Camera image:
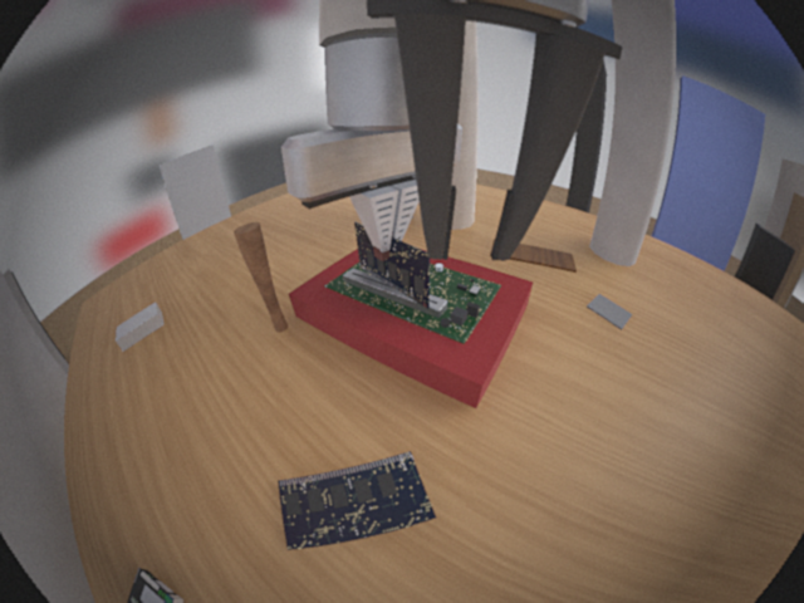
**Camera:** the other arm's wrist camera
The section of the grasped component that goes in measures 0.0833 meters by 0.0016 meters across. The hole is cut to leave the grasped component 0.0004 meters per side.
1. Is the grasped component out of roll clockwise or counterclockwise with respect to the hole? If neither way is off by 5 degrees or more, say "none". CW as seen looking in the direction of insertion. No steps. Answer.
clockwise
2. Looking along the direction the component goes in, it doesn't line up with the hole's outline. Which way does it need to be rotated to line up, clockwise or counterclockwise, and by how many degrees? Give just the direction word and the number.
counterclockwise 14
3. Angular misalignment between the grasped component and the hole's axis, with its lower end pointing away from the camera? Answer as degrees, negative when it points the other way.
0
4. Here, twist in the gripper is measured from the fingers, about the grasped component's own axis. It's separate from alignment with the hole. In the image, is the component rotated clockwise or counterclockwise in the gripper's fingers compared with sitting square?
counterclockwise
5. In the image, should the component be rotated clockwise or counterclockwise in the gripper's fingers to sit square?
clockwise
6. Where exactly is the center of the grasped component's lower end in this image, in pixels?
(390, 285)
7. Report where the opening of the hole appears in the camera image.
(390, 286)
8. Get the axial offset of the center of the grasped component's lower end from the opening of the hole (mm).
0.9 mm
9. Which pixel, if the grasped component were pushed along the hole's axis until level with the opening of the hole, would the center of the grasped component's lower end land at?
(390, 286)
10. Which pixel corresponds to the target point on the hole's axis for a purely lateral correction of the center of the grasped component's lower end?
(390, 285)
